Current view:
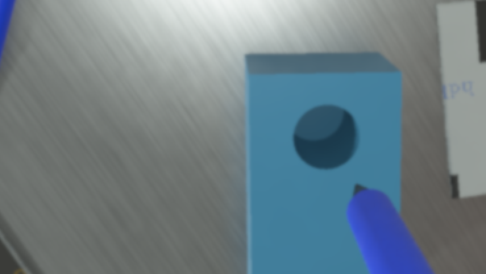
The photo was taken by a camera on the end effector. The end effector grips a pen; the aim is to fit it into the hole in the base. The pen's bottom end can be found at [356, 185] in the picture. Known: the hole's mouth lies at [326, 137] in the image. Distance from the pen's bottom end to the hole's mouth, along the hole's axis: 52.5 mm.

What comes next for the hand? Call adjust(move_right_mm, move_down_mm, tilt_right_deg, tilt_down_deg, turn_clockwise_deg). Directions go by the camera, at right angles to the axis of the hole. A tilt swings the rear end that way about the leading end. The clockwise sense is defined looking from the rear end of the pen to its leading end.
adjust(0.0, 2.7, 0, 0, 0)
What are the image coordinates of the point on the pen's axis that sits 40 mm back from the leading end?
[394, 259]
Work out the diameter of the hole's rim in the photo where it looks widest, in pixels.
67 px
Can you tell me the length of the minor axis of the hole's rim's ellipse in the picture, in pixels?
64 px
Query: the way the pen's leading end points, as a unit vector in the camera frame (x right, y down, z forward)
[-0.23, -0.17, 0.96]
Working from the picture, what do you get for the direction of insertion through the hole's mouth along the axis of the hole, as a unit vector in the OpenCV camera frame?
[-0.23, -0.17, 0.96]
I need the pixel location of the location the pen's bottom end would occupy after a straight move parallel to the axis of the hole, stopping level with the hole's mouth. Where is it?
[326, 126]
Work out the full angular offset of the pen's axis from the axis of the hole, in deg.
0°
